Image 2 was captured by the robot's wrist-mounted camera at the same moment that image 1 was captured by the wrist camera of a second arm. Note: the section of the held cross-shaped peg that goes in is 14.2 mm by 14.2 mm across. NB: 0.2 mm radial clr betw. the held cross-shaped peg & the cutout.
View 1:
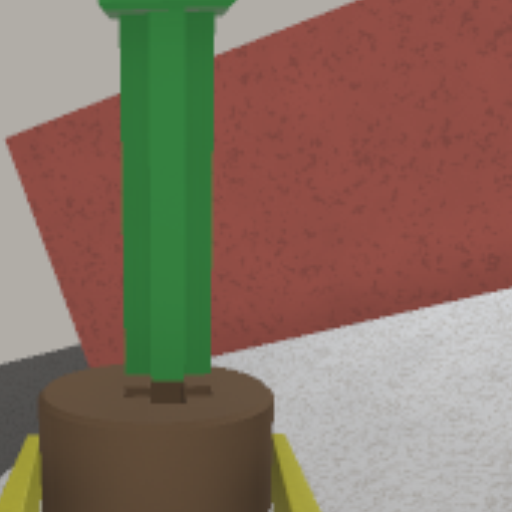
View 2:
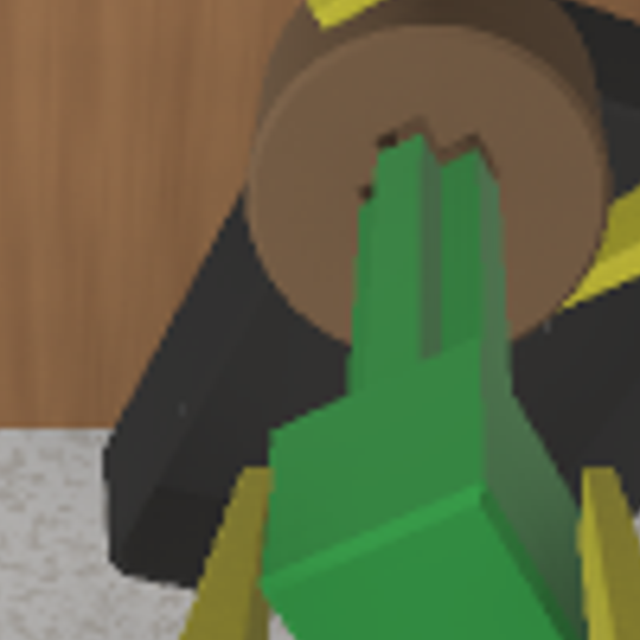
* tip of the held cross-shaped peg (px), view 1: x=167, y=370
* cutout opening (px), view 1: x=166, y=391
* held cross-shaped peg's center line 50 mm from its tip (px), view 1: x=166, y=52
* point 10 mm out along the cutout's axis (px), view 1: x=166, y=333
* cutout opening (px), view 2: x=430, y=184
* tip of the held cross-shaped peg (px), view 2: x=429, y=197
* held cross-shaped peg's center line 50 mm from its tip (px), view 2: x=428, y=434
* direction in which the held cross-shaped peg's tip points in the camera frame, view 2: [0.03, -0.55, 0.83]
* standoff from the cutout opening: 3.6 mm
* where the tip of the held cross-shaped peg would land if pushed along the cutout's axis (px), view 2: x=429, y=183
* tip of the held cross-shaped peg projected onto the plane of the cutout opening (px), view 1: x=167, y=391
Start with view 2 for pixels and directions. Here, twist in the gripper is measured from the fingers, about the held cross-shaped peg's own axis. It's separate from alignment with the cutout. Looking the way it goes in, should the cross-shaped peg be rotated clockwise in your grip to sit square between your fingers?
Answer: Yes
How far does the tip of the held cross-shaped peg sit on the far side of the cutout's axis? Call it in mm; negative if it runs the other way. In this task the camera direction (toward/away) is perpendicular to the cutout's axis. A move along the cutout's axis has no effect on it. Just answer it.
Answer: 0.0
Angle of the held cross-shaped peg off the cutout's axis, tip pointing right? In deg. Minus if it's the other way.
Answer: 0
